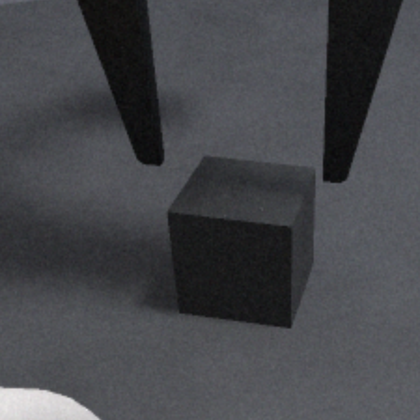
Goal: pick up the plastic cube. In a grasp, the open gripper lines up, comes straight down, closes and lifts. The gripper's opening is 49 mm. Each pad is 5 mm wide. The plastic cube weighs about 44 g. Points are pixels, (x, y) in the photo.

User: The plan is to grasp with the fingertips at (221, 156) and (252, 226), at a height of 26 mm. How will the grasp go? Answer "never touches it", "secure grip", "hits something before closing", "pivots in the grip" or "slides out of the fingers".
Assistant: hits something before closing
